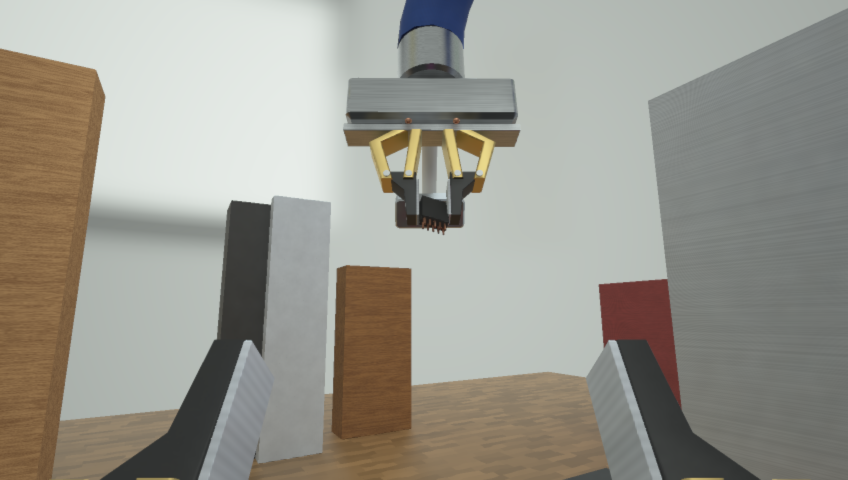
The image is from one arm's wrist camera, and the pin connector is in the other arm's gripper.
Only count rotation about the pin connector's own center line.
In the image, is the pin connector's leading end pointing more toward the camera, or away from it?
Toward

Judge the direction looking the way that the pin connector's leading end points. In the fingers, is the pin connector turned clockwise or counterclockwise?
Counterclockwise
